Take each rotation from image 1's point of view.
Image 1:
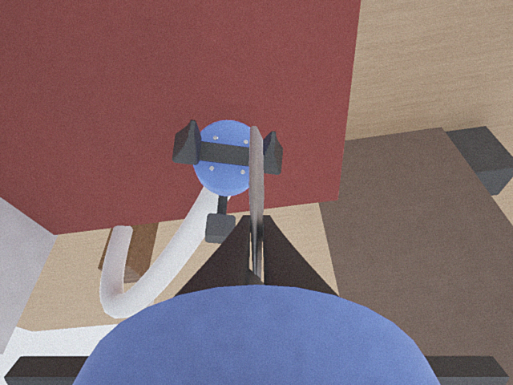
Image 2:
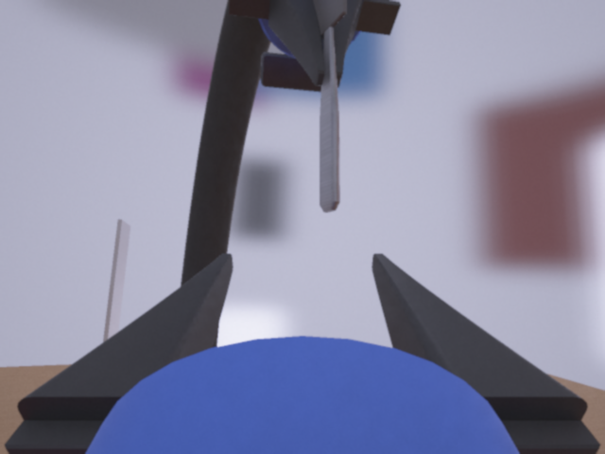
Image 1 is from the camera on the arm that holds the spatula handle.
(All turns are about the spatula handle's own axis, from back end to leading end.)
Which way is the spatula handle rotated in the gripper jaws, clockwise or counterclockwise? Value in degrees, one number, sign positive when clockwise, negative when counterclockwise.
-21.4
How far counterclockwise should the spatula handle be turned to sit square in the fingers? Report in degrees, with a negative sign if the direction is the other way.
-21.4
